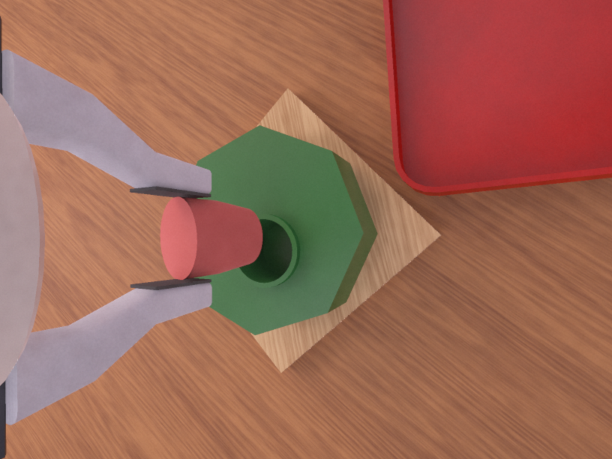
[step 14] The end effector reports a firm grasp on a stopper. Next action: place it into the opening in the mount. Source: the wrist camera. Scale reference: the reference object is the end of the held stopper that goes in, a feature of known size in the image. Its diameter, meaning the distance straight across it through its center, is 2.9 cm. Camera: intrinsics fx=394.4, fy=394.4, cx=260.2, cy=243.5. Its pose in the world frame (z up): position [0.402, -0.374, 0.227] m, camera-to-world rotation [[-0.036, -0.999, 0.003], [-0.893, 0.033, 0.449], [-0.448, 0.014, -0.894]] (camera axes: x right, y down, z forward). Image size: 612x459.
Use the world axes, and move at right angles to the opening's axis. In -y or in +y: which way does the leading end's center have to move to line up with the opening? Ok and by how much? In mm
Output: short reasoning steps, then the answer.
Move down in the image ≈ 6.7 mm, along [-1.00, 0.01, 0.00]
Move away from the camera ≈ 2.1 mm, along [0.01, 1.00, 0.00]
y: 6.7 × 0.01 + 2.1 × 1.0 = 2.2 mm
Final answer: 2.2 mm +y

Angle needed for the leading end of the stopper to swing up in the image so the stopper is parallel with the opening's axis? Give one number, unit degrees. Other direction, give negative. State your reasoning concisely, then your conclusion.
Leading end at (245, 236)
30 mm back along its center line: (179, 238)
If it were straight, that would be at (203, 236)
The difference has a component of 1.2 px down in the image
At about 2.79 px/mm, that's 1.2 / 2.79 = 0.4 mm
Its rear end leans asin(0.4 / 30) = 1° that way, so its leading end points up in the image
Final answer: -1

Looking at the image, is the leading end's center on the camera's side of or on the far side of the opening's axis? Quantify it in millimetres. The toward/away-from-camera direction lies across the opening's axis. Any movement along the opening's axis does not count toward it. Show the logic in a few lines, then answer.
Leading end at (245, 236), opening at (262, 251)
Gap along the axis ≈ 19.9 mm
Pushed straight in, it lands at (266, 236)
Its miss has a component of 4.1 px towards the camera
Scale that way ≈ 1.94 px/mm
Offset = 4.1 / 1.94 = 2.1 mm
Final answer: 2.1 mm to the camera's side

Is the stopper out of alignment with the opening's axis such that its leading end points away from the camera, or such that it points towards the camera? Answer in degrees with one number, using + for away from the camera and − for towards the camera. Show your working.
If it were straight, the stopper would be seen about 29° from end-on
It's seen about 55° from end-on
Its rear end leans 55 - 29 = 26° away from the camera, so its leading end points towards the camera
Final answer: -26

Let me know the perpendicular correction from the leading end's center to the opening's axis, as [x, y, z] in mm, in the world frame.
[-6.7, 2.2, 0.0]

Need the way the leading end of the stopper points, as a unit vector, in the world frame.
[0.01, -0.44, -0.90]
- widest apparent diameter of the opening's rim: 64 px
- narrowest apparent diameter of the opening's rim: 57 px
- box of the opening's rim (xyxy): [235, 219, 292, 282]
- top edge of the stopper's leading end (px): (244, 208)
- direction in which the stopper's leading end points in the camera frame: [0.79, -0.04, 0.61]
